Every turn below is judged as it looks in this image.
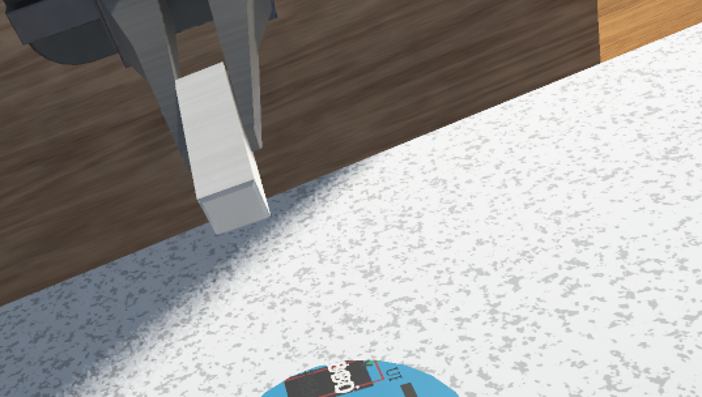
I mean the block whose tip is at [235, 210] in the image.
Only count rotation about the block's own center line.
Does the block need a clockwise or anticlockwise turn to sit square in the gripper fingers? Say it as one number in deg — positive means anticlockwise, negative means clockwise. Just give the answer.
-4
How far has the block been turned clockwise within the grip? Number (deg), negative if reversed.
-4
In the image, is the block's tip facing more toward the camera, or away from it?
Toward
